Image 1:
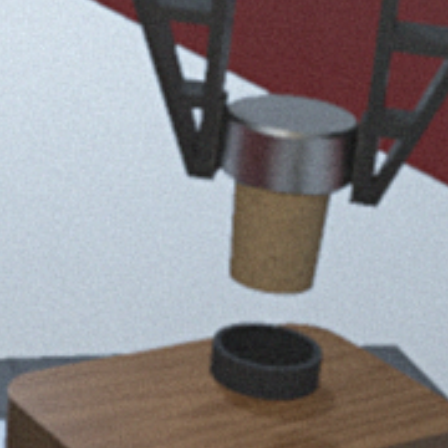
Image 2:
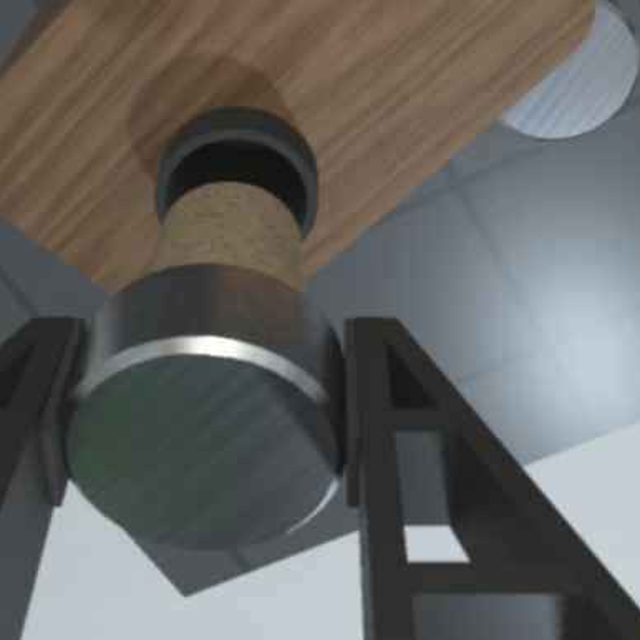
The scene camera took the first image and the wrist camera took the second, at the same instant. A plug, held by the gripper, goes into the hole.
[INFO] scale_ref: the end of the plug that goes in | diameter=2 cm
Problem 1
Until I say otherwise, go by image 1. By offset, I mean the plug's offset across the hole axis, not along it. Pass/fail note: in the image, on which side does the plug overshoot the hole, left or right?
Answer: Left
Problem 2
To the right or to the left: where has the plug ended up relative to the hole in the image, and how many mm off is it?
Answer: To the left, 0.8 mm
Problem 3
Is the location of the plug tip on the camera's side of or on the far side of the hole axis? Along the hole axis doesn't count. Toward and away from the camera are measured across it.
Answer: camera's side
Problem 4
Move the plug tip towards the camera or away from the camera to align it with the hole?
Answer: away
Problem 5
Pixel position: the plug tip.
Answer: (271, 278)
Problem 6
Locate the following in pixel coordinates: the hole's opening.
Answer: (267, 345)
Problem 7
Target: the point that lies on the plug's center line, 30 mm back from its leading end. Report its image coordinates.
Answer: (287, 144)
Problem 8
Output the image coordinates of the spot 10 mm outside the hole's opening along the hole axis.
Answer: (272, 303)
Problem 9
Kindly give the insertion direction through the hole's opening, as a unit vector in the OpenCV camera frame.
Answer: [-0.05, 0.96, 0.28]
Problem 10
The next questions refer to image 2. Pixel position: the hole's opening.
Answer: (236, 202)
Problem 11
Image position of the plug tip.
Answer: (230, 242)
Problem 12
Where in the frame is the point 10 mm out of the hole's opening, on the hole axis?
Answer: (232, 239)
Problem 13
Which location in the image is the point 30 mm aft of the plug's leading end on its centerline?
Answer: (209, 407)
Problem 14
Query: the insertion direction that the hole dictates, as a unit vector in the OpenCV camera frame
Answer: [-0.01, -0.47, 0.88]
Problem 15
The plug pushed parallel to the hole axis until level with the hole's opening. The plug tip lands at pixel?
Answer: (238, 175)
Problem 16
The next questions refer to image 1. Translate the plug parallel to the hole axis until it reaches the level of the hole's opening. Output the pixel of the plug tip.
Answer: (262, 353)
